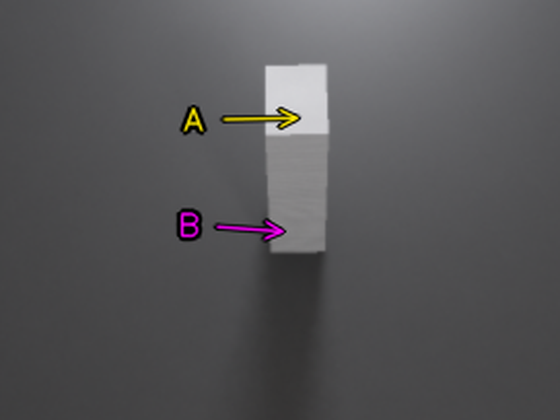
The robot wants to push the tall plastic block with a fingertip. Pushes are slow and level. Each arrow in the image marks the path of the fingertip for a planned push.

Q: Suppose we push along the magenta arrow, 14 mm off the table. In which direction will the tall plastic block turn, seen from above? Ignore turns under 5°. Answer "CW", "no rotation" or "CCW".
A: CCW
